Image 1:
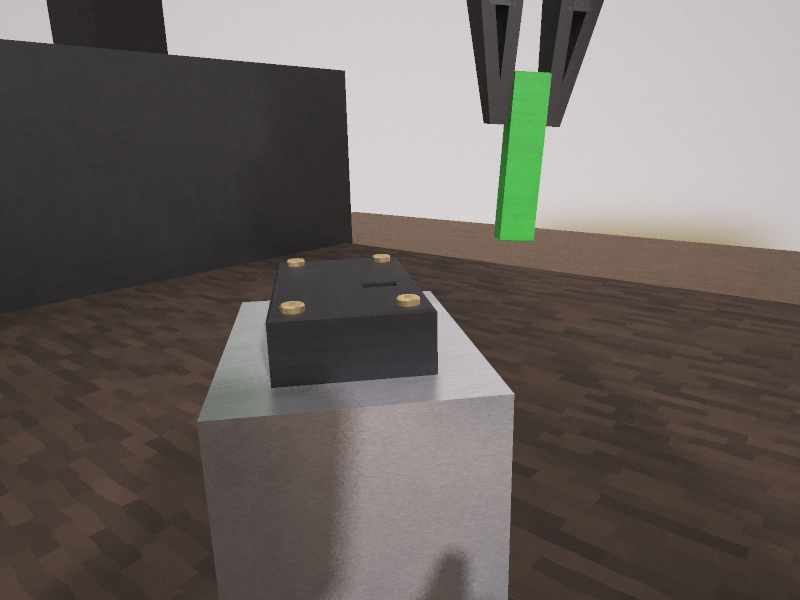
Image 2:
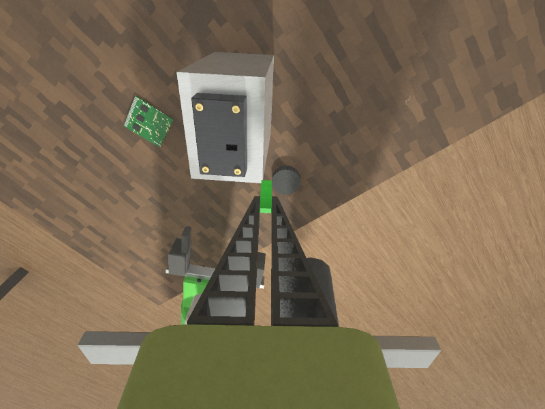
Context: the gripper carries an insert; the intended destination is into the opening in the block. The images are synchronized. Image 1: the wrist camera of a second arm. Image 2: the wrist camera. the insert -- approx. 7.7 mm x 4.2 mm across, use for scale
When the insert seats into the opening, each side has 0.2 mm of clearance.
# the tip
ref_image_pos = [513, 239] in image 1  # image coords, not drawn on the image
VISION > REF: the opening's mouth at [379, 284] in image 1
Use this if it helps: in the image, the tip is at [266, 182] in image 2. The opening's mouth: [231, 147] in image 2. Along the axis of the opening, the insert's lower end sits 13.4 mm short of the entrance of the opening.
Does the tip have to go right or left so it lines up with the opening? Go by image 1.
left

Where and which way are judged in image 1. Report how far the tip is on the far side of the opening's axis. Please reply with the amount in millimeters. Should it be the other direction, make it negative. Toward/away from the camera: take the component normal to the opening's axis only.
-13.6

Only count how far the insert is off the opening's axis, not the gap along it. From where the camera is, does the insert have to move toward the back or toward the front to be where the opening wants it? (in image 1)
back

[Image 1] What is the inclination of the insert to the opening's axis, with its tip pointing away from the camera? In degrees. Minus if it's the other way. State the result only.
1

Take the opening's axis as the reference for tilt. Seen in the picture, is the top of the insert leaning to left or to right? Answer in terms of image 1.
right

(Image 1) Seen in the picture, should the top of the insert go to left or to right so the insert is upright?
left

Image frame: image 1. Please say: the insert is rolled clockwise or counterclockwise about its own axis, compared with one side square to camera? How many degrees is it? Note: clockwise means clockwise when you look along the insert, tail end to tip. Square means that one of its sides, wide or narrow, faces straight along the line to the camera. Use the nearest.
counterclockwise, 21 degrees
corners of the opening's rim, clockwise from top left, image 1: [362, 283], [393, 281], [396, 285], [364, 287]
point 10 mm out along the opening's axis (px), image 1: [378, 245]
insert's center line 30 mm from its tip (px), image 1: [527, 97]
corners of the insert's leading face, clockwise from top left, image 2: [261, 179], [271, 180], [271, 184], [261, 184]
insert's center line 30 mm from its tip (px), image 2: [265, 206]
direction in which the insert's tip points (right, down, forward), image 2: [0.00, -0.59, 0.81]
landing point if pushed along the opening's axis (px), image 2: [267, 173]
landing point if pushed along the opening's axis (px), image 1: [511, 297]

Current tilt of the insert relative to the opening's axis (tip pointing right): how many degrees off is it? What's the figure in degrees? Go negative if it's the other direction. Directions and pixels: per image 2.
-4

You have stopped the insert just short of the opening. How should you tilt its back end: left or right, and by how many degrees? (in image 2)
Left, 4°
